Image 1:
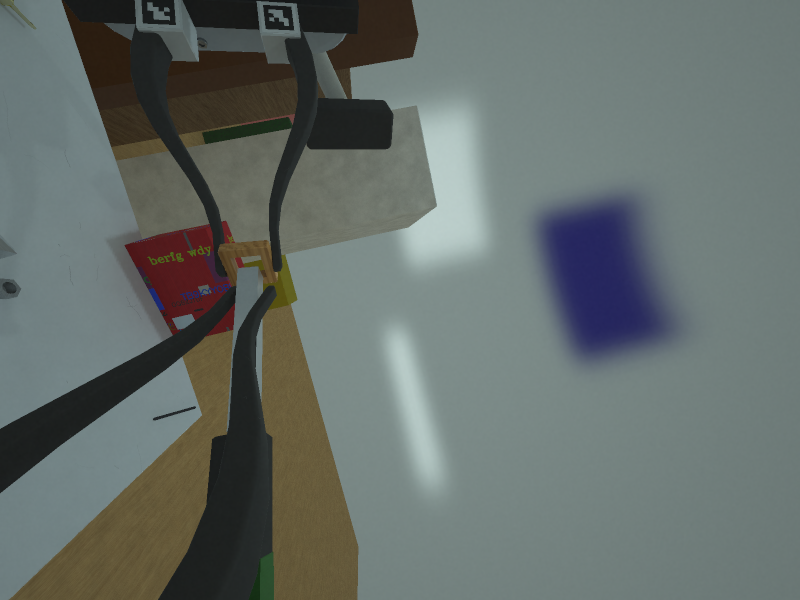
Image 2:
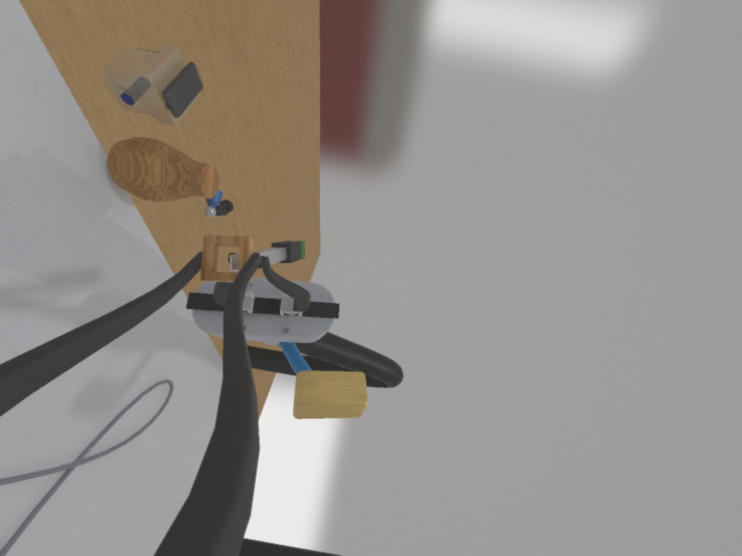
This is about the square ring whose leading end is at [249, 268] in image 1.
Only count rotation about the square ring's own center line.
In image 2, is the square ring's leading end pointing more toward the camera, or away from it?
away
